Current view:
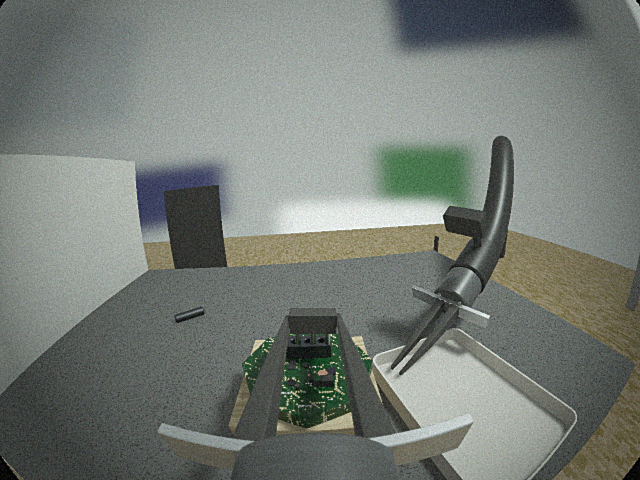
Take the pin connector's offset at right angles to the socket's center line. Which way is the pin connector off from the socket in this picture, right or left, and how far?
Right, 4 mm

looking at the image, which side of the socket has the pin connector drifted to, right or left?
right

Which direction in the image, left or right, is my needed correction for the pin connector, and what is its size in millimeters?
Left, 4 mm

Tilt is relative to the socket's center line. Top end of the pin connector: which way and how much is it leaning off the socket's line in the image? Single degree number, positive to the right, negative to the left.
3°

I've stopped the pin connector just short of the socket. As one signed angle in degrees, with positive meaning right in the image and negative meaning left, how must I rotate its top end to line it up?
-3°

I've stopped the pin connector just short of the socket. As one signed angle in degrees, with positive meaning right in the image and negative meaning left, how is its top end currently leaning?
3°

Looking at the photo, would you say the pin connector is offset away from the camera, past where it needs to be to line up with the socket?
No
